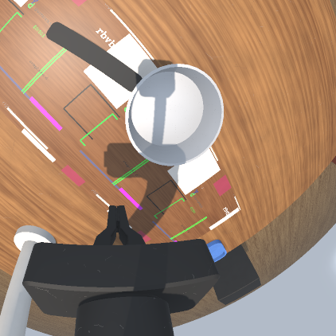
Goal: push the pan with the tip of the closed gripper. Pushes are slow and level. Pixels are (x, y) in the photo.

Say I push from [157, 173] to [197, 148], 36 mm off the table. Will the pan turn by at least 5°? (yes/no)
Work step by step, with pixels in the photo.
In the photo, it goes mostly right.
The center of mass is at [166, 108]. Projected to the push's height, it's at [171, 112].
The push's line passes below the center of mass.
Pushing right, below the center of mass, turns it counterclockwise.
Answer: yes
